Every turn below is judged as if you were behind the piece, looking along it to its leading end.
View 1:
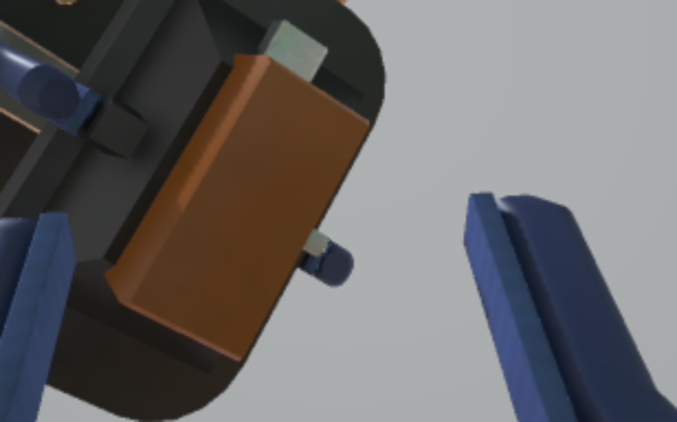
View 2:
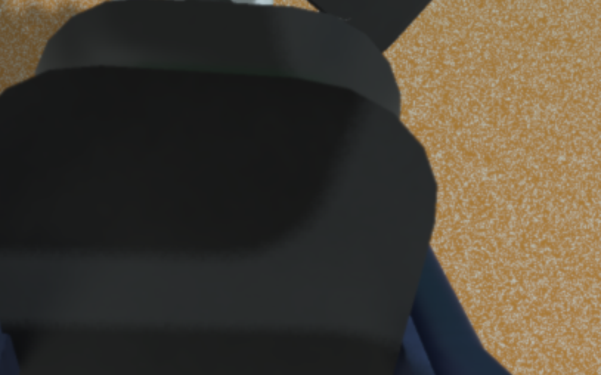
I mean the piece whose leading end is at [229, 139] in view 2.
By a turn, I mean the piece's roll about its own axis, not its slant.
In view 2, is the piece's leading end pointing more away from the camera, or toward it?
Away
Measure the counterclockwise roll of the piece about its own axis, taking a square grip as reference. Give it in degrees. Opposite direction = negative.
-2
